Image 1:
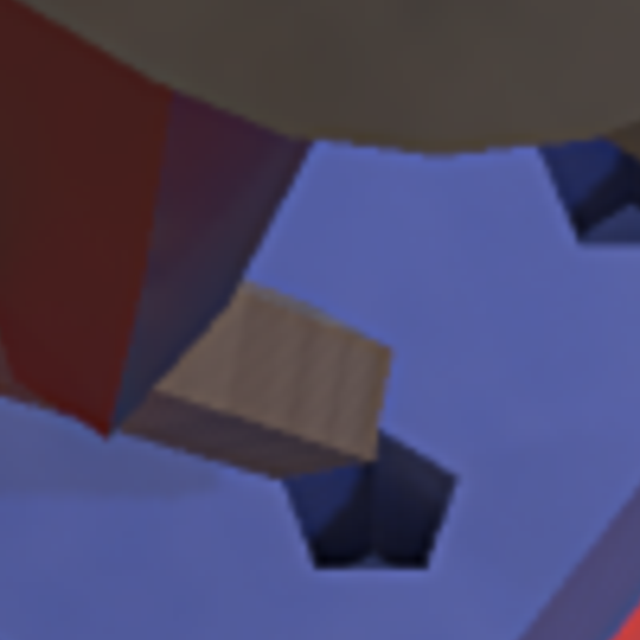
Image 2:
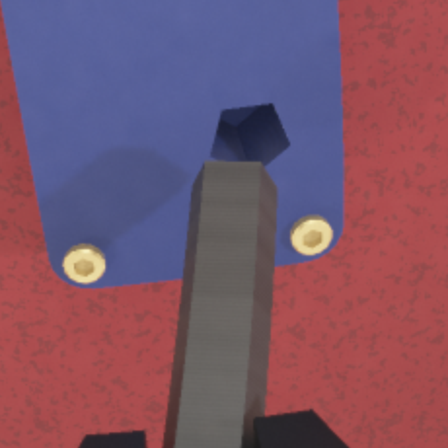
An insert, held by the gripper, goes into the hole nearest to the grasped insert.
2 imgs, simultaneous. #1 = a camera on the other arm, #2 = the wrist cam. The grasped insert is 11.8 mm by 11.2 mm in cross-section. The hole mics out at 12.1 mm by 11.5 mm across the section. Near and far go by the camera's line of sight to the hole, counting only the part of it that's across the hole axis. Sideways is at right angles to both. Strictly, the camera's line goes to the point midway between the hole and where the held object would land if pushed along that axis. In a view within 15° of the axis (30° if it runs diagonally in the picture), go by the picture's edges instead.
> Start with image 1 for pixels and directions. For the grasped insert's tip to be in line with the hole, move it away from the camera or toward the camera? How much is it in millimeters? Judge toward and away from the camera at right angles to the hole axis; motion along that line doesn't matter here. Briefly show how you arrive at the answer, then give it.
Image 1: tip at (317, 395), hole at (370, 503)
Image 2: tip at (234, 180), hole at (249, 138)
Let g be the gap along the axis, d the offset away from image 1's camera, and s the offset to the right in image 1
s ≈ -3.3 mm
In image 1 it looks 7.0 mm out along the axis: 0.5 g + 0.87 d + 0.01 s = 7.0
In image 2 it looks 4.5 mm out along the axis: 0.45 g - 0.82 d - 0.35 s = 4.5
Solving: g = 10.8 mm, d = 1.9 mm
So: Toward, 1.9 mm
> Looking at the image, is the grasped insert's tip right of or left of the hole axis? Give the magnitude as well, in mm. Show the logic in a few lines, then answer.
Tip at (317, 395), hole at (370, 503)
Gap along the axis ≈ 10.9 mm
Pushed straight in, it lands at (320, 480)
Its miss has a component of 49.2 px left
Scale that way ≈ 14.75 px/mm
Offset = 49.2 / 14.75 = 3.3 mm
So: Left, 3.3 mm
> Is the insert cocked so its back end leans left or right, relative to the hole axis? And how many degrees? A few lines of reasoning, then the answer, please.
Tip at (317, 395)
10 mm back along its center line: (240, 368)
If it were straight, that would be at (314, 311)
The difference has a component of 75.6 px left
At about 15.89 px/mm, that's 75.6 / 15.89 = 4.8 mm
Its back end leans asin(4.8 / 10) = 29° that way, so its tip points right
So: Left, 29°
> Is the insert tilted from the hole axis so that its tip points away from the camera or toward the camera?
Away
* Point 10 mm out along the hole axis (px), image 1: (369, 426)
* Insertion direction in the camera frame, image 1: [0.03, 0.42, 0.91]
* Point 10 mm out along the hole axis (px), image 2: (260, 170)
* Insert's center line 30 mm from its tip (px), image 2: (216, 398)
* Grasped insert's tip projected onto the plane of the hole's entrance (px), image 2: (224, 145)
